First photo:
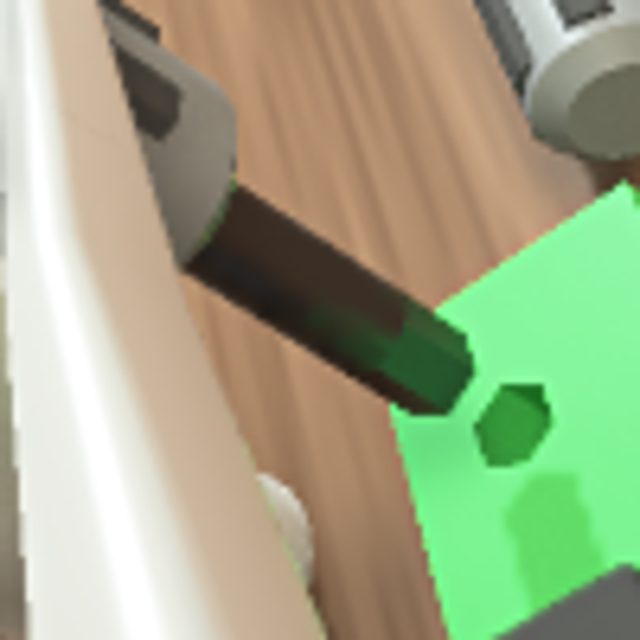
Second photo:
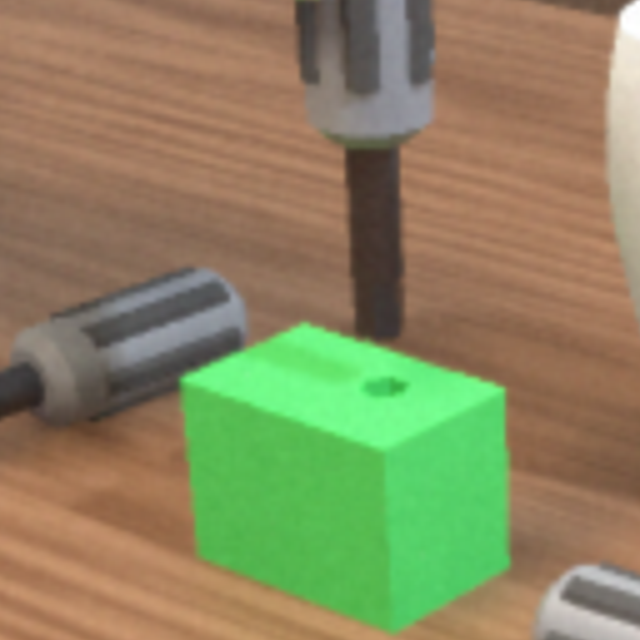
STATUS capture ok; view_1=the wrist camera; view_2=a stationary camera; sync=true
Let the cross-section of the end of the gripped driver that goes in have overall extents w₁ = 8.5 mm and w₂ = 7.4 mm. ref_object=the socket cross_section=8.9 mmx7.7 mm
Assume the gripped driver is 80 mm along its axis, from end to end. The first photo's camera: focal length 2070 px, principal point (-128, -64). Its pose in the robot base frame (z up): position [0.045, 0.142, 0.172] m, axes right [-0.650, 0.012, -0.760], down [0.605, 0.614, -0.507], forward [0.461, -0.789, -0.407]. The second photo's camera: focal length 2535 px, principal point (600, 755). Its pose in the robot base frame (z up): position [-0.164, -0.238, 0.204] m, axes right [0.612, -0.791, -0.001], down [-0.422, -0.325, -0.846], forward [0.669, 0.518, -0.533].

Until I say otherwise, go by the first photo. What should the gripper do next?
It's lined up and straight, so slide it straight in.
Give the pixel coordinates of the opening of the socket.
(513, 424)
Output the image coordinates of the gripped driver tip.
(442, 377)
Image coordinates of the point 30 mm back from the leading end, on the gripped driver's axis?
(198, 219)
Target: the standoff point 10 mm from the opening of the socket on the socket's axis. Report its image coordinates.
(439, 376)
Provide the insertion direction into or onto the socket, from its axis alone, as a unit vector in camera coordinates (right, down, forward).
[0.76, 0.51, 0.41]
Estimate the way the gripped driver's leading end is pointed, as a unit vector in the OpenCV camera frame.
[0.76, 0.51, 0.40]
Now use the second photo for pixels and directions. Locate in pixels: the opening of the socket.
(384, 387)
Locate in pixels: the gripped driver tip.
(380, 332)
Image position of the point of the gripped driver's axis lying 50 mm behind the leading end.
(365, 26)
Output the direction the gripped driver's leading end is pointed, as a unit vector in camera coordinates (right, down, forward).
[0.00, 0.85, 0.53]
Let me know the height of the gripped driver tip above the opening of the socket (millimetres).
9.7 mm
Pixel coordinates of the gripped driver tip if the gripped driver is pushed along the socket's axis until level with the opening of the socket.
(383, 387)
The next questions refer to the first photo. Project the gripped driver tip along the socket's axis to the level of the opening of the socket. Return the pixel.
(514, 423)
